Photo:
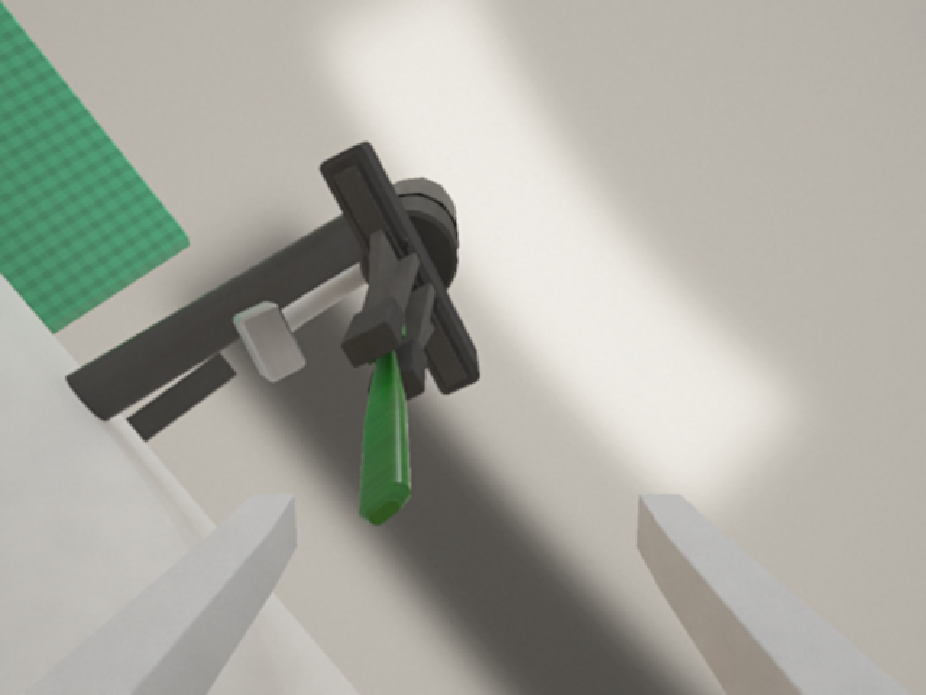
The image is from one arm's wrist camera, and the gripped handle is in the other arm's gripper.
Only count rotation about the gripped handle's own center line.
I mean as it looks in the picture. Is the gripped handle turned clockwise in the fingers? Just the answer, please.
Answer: no
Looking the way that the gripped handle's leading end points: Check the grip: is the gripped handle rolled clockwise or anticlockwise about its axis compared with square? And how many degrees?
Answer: 15° clockwise
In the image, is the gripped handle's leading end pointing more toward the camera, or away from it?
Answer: toward
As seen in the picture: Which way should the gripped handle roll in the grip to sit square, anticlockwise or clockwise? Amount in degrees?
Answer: 15° clockwise
